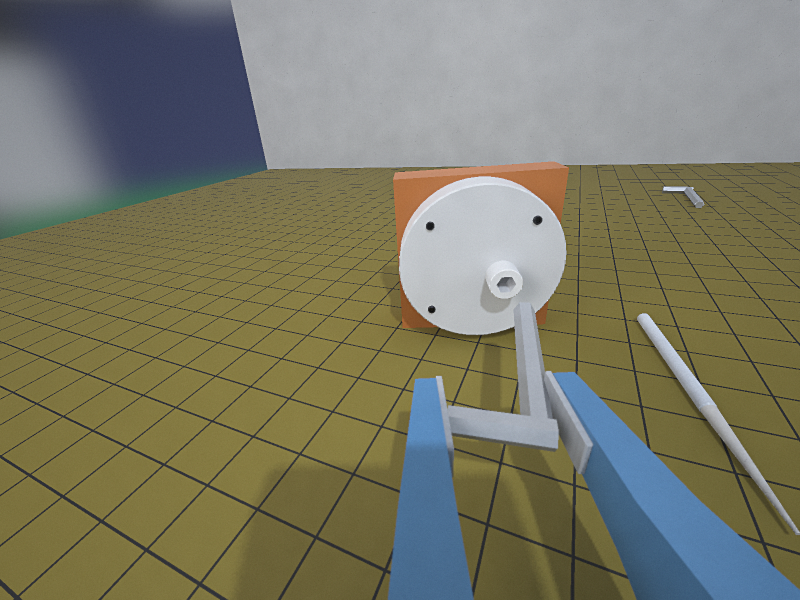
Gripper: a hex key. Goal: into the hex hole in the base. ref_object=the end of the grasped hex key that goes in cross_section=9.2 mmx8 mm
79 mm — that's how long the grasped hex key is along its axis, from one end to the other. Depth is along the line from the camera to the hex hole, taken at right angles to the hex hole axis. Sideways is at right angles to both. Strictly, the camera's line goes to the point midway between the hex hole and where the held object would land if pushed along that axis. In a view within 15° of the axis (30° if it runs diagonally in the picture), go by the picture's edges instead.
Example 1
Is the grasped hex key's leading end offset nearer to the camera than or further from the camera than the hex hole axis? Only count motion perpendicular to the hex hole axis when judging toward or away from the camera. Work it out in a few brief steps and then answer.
Leading end at (523, 309), hex hole at (506, 284)
Gap along the axis ≈ 22.3 mm
Pushed straight in, it lands at (512, 288)
Its miss has a component of 5.8 px further from the camera
Scale that way ≈ 1.71 px/mm
Offset = 5.8 / 1.71 = 3.4 mm
Final answer: further
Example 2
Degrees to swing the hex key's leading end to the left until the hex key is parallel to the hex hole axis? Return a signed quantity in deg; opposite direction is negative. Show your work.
Leading end at (523, 309)
50 mm back along its center line: (532, 378)
If it were straight, that would be at (562, 381)
The difference has a component of 25.4 px to the left
At about 3.05 px/mm, that's 25.4 / 3.05 = 8.3 mm
Its tail end leans asin(8.3 / 50) = 10° that way, so its leading end points to the right
Final answer: 10
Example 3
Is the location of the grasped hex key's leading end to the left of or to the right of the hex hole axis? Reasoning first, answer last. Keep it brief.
Leading end at (523, 309), hex hole at (506, 284)
Gap along the axis ≈ 22.3 mm
Pushed straight in, it lands at (512, 288)
Its miss has a component of 4.1 px to the right
Scale that way ≈ 2.05 px/mm
Offset = 4.1 / 2.05 = 2.0 mm
Final answer: right
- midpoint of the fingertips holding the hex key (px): (491, 386)
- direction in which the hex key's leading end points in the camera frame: [0.26, -0.47, 0.84]
